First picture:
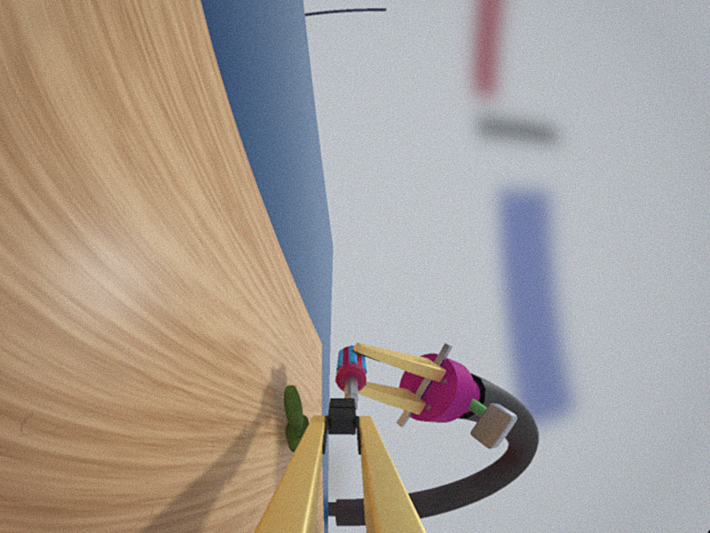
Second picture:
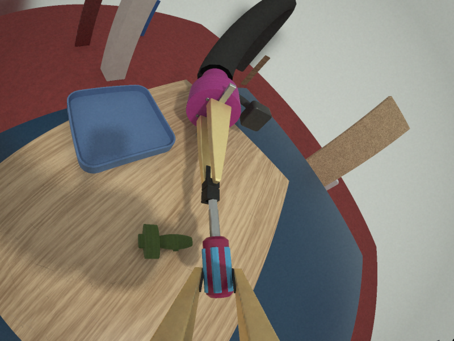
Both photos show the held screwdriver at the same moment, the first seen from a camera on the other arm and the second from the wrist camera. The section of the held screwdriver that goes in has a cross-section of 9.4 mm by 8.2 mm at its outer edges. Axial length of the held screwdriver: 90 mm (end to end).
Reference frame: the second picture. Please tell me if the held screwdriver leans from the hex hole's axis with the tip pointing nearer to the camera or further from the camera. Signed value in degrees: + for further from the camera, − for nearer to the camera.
-1

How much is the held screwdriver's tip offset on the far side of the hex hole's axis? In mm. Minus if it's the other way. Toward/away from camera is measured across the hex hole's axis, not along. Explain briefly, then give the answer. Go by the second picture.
The second picture: tip at x=212, y=200, hex hole at x=210, y=201
The first picture: tip at x=351, y=407, hex hole at x=342, y=407
Let g be the gap along the axis, d the offset away from the second picture's camera, and s the offset to the right in the second picture
s ≈ 2.6 mm
In the second picture it looks -1.5 mm out along the axis: 0.93 g + 0.38 d = -1.5
In the first picture it looks 5.6 mm across the axis (right is positive): -0.9 d + 0.43 s = 5.6
Solving: g = 0.4 mm, d = -5.0 mm
Answer: -5.0

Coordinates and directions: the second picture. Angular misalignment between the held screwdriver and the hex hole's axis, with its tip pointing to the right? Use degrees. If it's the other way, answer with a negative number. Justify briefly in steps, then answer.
Tip at x=212, y=200
50 mm back along its center line: x=216, y=252
If it were straight, that would be at x=212, y=252
The difference has a component of 4.2 px to the right
At about 1.14 px/mm, that's 4.2 / 1.14 = 3.7 mm
Its rear end leans asin(3.7 / 50) = 4° that way, so its tip points to the left
Answer: -4
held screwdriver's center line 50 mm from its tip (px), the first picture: x=351, y=374
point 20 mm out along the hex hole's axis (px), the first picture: x=342, y=394
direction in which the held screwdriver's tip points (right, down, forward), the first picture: [-0.01, 0.04, -1.00]
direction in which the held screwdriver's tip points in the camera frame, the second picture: [-0.08, -0.85, 0.53]
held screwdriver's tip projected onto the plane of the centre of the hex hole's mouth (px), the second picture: x=212, y=200
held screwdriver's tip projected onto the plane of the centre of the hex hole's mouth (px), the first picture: x=351, y=407
